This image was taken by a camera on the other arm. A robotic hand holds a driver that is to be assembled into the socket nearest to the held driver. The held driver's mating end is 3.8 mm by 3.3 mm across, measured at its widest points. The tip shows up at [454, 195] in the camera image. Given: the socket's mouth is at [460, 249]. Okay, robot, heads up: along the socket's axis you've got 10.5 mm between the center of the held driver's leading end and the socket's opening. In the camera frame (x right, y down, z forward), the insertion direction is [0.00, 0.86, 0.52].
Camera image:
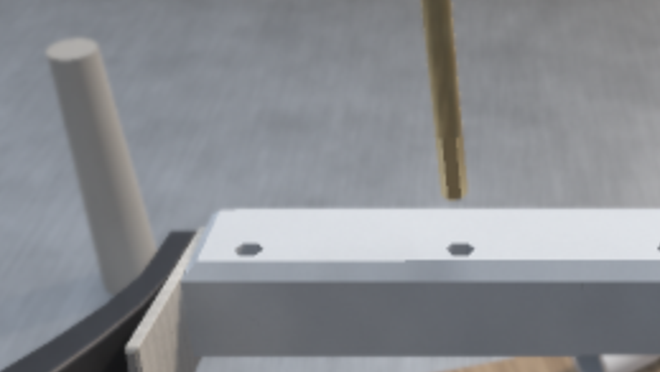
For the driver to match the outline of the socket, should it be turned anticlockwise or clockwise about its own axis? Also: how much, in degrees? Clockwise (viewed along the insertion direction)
Hard to tell from this view: probably between 23° clockwise and 22° anticlockwise. A closer look or another angle would help.

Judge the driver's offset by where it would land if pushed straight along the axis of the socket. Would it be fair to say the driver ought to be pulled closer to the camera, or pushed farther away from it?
pushed

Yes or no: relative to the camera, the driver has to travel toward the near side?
No

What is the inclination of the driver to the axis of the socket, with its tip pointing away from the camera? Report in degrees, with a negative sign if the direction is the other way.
5

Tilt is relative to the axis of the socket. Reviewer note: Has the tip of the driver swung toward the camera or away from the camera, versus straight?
The tip has swung 5° away from the camera.

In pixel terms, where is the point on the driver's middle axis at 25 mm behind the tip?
[438, 26]

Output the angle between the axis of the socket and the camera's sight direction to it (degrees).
60°

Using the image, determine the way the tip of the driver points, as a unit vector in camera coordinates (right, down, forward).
[0.08, 0.81, 0.58]

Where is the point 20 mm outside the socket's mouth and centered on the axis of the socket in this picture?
[461, 125]

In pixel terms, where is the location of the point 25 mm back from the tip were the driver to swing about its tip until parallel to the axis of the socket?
[455, 20]

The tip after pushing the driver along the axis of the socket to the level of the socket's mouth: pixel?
[454, 258]
